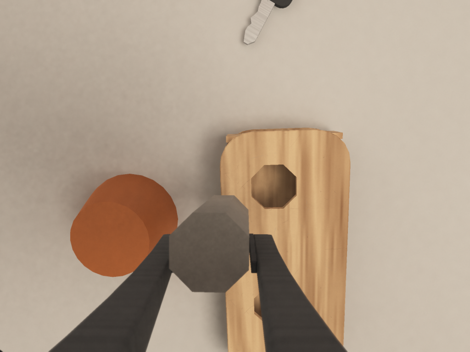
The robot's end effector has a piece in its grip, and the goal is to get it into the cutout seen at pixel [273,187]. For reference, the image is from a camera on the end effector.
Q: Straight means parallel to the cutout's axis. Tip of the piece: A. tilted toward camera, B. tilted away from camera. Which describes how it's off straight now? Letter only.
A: B
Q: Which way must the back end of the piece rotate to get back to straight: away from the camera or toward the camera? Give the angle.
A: Away from the camera, 10°
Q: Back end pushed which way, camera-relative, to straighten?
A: Away from the camera.
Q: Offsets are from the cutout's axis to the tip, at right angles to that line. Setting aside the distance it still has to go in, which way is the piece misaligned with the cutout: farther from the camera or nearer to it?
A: Farther
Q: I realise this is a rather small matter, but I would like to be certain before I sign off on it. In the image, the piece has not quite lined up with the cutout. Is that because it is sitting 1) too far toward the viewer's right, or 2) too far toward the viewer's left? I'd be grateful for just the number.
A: 2
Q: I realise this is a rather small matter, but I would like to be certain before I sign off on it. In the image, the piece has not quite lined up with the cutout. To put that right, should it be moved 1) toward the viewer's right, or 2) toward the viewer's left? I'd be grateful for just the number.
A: 1
